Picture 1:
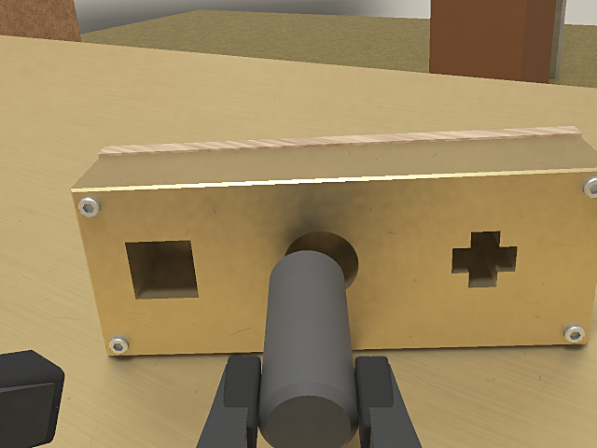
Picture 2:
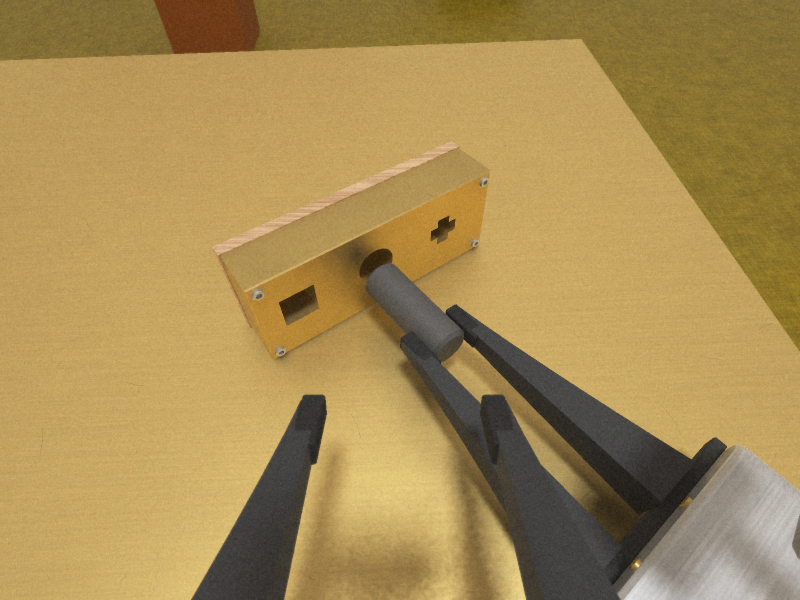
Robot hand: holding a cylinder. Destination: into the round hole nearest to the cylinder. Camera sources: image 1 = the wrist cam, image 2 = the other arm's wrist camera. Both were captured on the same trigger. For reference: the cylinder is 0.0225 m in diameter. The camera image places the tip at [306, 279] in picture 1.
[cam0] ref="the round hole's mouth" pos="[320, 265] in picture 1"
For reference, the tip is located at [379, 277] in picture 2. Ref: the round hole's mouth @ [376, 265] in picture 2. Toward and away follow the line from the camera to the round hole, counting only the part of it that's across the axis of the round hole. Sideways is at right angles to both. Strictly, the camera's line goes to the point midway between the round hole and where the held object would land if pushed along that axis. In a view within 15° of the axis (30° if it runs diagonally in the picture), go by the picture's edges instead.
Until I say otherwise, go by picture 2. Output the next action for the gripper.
Swing the cylinder's rear end 3° closer to the camera, pivoting on its tip. Move the cylinder 3.5 mm right and 2.0 mm farther from the camera. Then push it straight in.
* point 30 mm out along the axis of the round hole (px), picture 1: [319, 318]
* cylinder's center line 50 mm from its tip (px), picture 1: [308, 394]
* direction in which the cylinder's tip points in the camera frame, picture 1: [0.00, -0.46, 0.89]
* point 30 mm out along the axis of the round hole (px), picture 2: [406, 296]
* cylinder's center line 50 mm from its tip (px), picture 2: [436, 335]
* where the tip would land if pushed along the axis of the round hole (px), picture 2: [370, 268]
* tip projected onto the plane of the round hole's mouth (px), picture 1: [307, 264]
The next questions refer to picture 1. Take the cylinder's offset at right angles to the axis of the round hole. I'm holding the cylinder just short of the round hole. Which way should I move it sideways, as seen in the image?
Right.
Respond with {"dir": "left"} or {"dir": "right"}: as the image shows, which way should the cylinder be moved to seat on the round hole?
{"dir": "right"}
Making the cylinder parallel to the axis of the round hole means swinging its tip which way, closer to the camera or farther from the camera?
farther
